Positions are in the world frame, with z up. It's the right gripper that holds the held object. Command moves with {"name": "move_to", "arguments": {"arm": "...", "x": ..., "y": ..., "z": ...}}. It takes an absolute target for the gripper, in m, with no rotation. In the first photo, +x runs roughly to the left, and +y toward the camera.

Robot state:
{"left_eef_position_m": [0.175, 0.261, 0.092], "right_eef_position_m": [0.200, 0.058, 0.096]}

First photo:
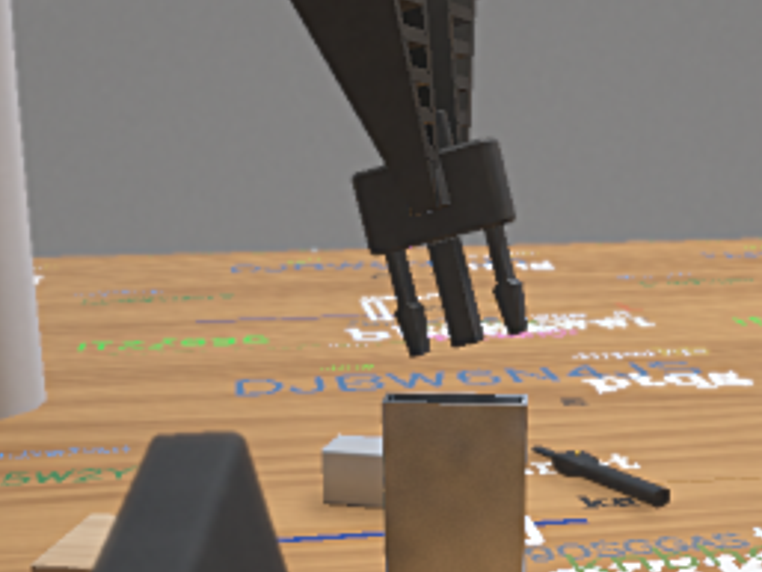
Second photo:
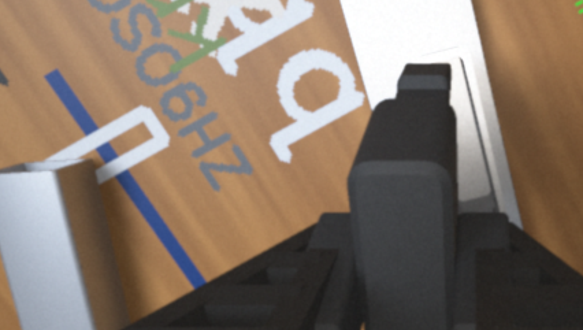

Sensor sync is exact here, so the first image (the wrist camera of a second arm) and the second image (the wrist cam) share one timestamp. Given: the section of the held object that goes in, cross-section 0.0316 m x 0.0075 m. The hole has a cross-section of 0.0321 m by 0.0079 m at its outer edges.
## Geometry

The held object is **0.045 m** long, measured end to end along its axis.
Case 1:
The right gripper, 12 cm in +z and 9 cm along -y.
{"name": "move_to", "arguments": {"arm": "right", "x": 0.200, "y": -0.032, "z": 0.216}}
